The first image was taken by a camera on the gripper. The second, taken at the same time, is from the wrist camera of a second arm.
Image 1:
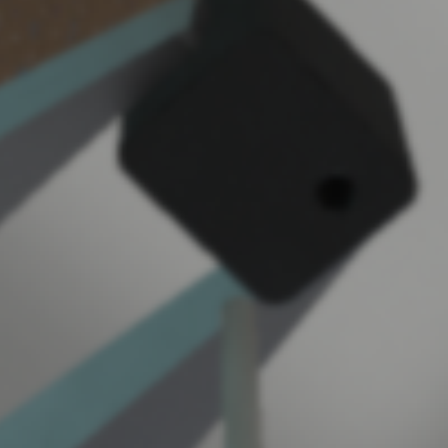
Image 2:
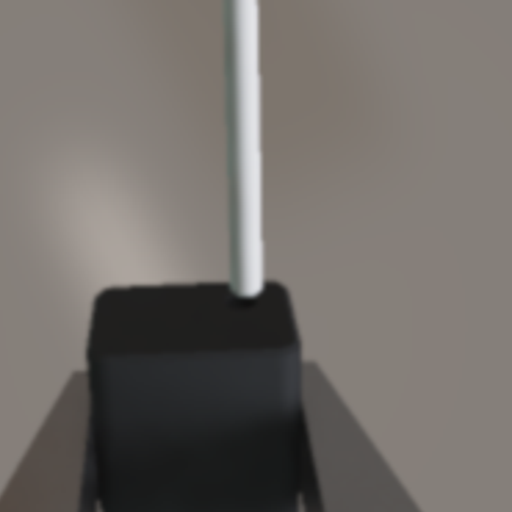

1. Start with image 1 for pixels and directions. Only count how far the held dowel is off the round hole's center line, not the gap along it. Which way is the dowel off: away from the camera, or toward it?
away
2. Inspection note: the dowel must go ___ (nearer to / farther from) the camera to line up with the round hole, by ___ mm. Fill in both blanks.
Nearer to, 9.9 mm
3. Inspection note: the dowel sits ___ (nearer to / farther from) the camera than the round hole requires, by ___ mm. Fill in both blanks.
Farther from, 9.9 mm
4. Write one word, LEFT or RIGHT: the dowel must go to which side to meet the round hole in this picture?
RIGHT
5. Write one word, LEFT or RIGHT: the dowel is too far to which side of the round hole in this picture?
LEFT
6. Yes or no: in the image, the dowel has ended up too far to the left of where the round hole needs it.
Yes
